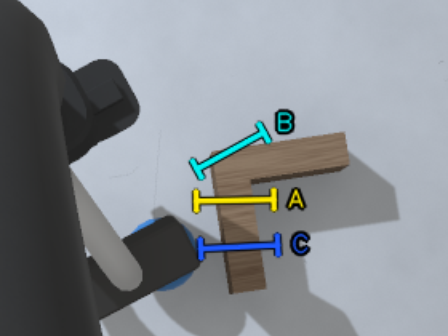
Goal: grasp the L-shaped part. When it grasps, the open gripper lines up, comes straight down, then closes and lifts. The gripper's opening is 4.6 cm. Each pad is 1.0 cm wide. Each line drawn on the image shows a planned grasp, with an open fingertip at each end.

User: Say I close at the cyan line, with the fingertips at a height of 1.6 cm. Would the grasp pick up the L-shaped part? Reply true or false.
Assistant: false
